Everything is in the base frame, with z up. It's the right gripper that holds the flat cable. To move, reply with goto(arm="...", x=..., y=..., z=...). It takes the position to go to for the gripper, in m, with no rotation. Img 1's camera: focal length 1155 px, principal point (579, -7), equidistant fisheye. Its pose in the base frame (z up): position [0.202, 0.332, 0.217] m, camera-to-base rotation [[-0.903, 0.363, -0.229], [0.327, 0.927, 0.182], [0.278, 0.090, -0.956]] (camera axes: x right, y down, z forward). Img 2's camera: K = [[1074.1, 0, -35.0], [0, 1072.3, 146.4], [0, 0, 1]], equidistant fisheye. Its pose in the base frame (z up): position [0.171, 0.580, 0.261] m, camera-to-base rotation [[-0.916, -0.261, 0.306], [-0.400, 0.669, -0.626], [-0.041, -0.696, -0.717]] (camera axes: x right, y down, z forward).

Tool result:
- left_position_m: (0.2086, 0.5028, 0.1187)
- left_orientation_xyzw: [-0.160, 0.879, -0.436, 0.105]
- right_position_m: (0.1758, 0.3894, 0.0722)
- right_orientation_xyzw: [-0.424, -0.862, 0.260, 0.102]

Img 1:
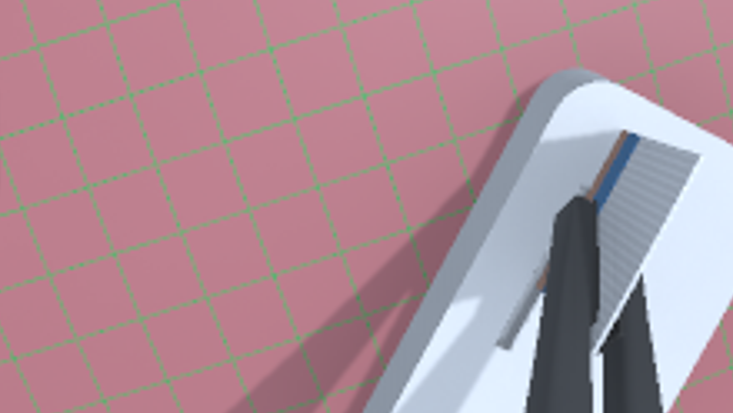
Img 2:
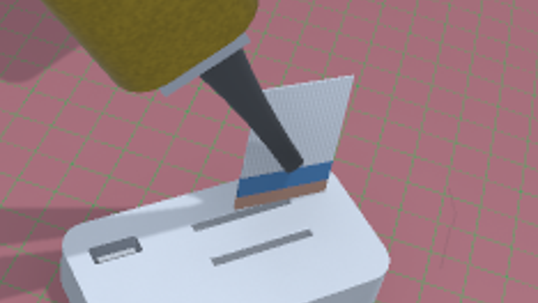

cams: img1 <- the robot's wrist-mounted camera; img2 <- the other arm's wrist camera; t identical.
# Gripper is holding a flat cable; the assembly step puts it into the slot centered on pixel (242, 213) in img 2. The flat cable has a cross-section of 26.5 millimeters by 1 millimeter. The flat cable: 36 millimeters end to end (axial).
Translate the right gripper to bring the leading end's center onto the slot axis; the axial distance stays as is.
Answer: goto(arm="right", x=0.1839, y=0.3964, z=0.0722)
